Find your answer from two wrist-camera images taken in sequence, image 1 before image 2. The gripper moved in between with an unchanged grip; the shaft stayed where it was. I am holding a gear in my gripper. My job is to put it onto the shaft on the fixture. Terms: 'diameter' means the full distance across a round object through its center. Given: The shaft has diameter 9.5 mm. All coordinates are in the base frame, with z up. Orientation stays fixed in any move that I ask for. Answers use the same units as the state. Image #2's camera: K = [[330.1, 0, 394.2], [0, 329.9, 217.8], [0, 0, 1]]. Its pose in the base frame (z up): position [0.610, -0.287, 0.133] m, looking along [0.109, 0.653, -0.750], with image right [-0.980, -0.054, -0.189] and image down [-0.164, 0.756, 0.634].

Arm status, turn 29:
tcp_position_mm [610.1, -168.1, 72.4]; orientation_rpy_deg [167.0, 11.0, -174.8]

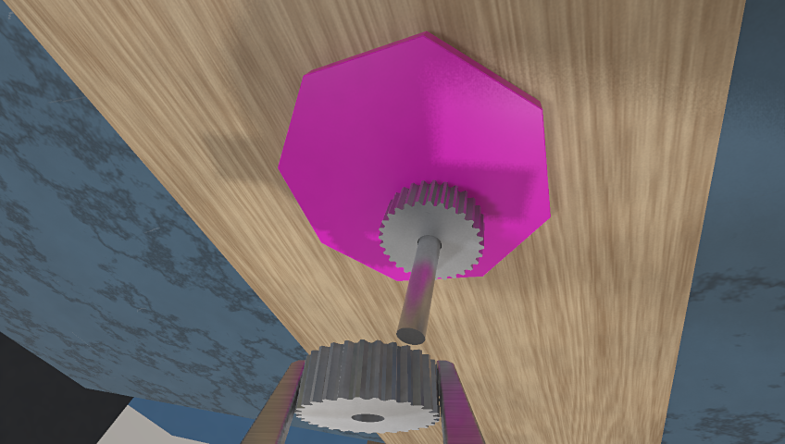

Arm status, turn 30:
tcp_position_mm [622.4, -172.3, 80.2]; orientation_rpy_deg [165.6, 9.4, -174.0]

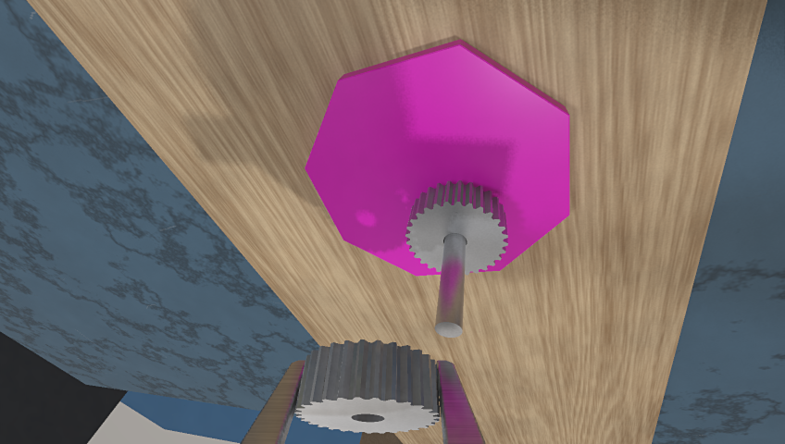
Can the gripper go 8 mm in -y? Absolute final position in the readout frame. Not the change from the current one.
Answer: [622.4, -180.3, 80.2]
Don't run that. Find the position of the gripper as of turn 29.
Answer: [610.1, -168.1, 72.4]
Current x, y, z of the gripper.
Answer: [622.4, -172.3, 80.2]
